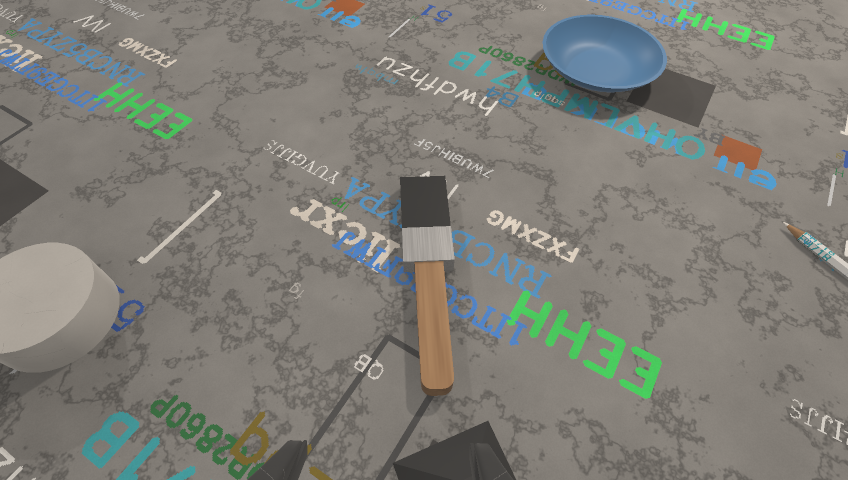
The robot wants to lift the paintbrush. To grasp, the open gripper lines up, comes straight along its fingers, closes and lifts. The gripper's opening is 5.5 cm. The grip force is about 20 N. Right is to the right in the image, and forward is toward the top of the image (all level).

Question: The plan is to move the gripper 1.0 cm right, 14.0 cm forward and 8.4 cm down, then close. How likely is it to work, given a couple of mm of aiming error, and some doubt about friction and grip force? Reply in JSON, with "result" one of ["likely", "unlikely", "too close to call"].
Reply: {"result": "too close to call"}
